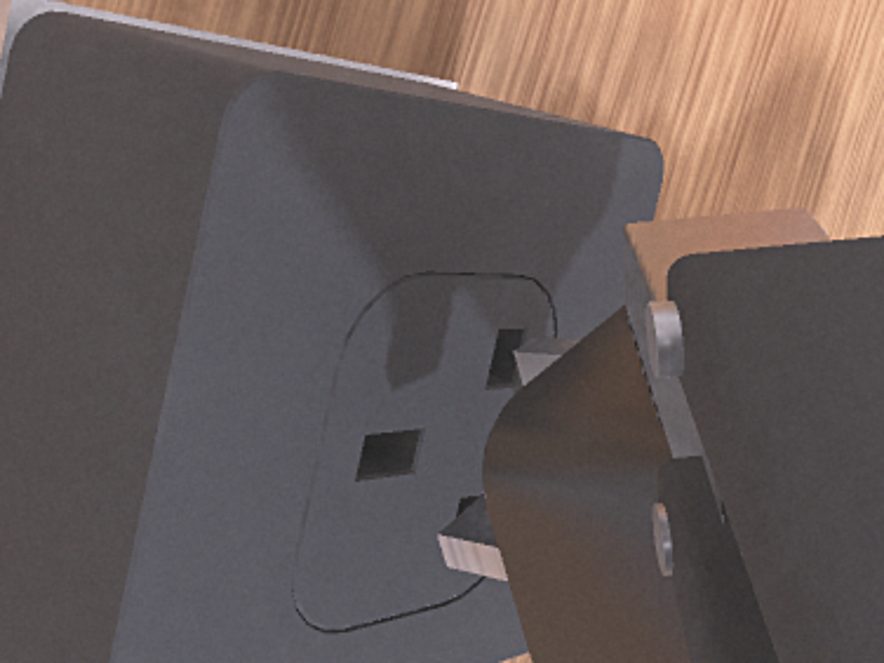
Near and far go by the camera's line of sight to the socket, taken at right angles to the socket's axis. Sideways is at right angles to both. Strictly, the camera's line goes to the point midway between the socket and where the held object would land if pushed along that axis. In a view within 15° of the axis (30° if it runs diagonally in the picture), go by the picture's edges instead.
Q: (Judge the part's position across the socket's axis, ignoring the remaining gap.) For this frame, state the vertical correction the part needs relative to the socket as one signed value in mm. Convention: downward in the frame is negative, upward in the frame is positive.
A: +1 mm
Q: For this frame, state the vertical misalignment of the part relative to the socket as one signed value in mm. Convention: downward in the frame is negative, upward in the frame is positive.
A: -1 mm
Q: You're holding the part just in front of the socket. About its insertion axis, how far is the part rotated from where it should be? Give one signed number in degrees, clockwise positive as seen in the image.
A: -25°
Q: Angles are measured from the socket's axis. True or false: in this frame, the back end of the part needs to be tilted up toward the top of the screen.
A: False
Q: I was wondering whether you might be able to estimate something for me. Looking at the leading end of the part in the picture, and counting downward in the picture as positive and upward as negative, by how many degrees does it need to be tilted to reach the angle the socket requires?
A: -14°
